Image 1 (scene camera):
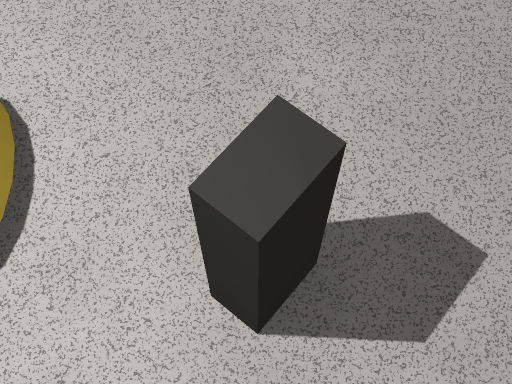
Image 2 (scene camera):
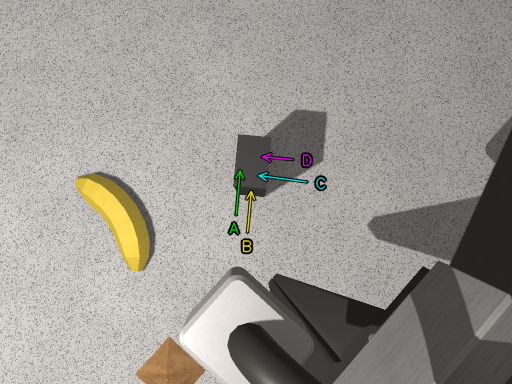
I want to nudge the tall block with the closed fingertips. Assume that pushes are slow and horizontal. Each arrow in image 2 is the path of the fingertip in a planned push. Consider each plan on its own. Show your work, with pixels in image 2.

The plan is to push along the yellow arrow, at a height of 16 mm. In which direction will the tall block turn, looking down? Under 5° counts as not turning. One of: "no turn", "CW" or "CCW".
Center of mass: [252, 169]
Path: [247, 232] to [251, 191]
The line of the push goes through the center of mass.
That leaves almost no lever to turn it.
Answer: no turn

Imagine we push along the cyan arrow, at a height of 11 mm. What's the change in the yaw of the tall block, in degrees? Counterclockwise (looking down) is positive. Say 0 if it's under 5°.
Center of mass: [252, 169]
Path: [306, 181] to [259, 175]
The line of the push goes through the center of mass.
That leaves almost no lever to turn it.
Answer: 0
